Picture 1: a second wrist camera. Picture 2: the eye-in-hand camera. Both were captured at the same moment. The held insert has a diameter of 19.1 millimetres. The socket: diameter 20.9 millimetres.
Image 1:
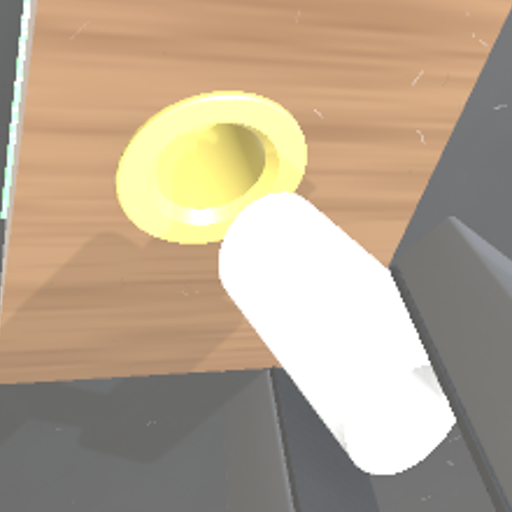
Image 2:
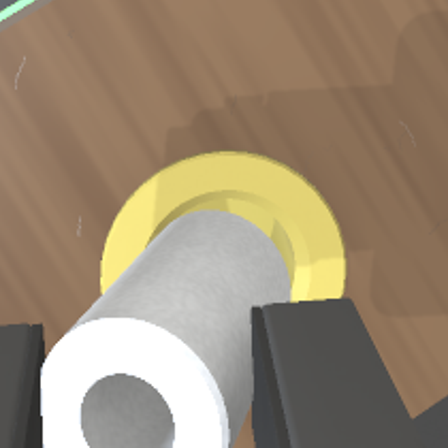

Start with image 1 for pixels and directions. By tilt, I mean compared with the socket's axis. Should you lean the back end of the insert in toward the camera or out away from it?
away
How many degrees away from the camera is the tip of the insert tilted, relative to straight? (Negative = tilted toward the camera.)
10°
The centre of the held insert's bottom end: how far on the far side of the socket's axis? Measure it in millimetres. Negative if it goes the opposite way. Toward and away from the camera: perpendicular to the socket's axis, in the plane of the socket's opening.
3.2
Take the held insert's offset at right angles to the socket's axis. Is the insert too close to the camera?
No.
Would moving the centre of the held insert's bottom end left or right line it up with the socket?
left
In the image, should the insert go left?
Yes
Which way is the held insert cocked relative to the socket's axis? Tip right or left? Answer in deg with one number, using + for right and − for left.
-18
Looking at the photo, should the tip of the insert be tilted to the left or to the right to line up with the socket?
To the right.
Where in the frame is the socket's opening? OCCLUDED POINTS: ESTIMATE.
(213, 175)
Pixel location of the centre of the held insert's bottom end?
(270, 248)
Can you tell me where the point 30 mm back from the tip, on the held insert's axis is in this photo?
(413, 401)
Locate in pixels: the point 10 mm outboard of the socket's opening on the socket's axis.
(228, 220)
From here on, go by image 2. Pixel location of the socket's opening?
(225, 275)
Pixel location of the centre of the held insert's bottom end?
(216, 285)
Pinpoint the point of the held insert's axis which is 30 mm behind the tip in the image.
(127, 423)
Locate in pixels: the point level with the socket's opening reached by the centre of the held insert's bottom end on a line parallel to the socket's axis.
(207, 238)
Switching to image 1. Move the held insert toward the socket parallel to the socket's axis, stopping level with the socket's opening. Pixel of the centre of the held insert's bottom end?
(244, 178)
